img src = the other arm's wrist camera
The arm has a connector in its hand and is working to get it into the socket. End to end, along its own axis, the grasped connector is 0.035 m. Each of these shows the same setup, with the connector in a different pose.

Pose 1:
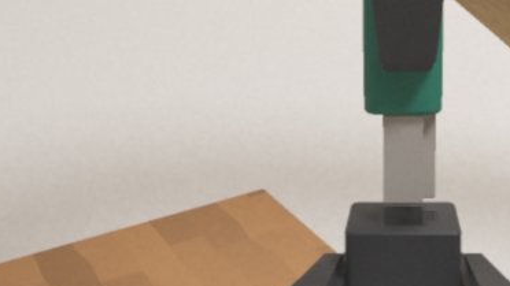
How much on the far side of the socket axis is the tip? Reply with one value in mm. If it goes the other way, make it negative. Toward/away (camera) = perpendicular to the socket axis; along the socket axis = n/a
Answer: 0

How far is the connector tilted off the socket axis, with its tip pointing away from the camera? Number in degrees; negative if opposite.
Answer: 0

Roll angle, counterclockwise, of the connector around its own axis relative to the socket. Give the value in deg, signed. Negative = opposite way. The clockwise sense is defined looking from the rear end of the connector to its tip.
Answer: 0

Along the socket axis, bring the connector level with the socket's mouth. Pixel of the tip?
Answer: (403, 215)

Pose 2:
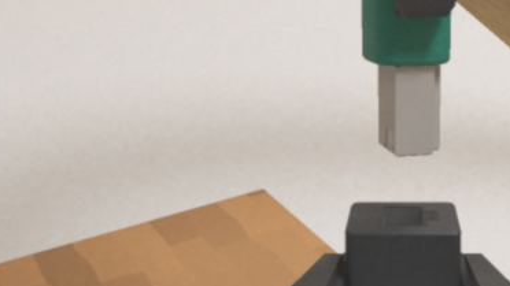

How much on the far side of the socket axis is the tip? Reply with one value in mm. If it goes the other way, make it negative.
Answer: 2

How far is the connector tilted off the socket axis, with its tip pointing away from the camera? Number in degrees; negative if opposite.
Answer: 1

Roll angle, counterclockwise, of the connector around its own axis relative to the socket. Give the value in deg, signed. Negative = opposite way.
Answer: 16

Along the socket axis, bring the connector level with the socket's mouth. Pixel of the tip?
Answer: (405, 213)
